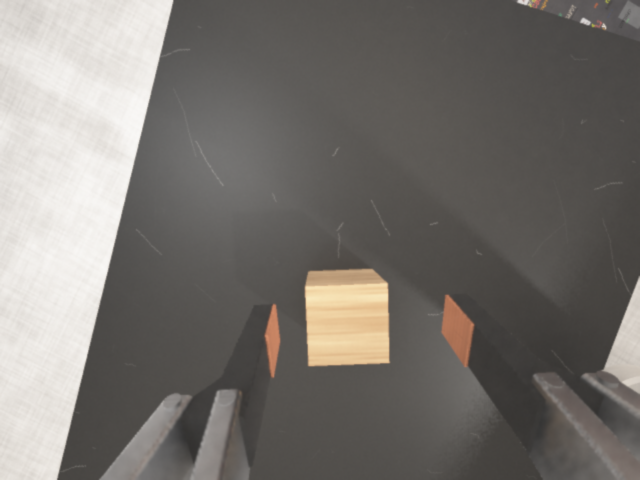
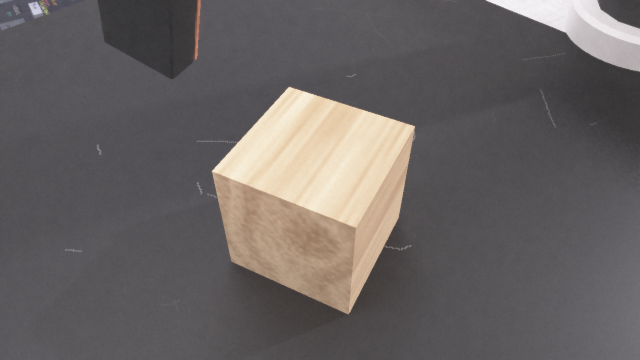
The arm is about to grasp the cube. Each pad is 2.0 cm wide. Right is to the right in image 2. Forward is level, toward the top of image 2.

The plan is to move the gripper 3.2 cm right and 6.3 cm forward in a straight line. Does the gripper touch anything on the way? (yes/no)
no
